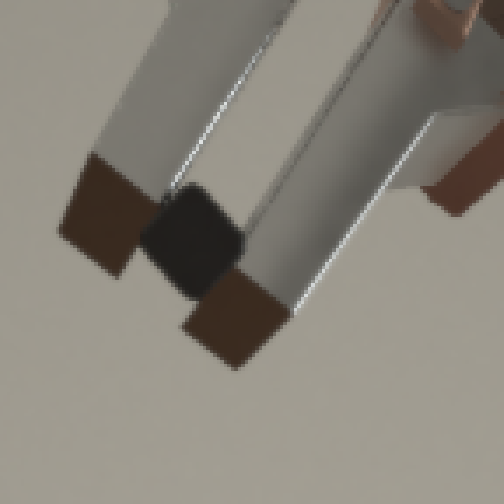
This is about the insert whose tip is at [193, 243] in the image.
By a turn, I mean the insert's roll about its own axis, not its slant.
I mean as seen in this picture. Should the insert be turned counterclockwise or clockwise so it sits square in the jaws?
Counterclockwise
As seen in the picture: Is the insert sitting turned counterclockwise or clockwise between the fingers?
Clockwise
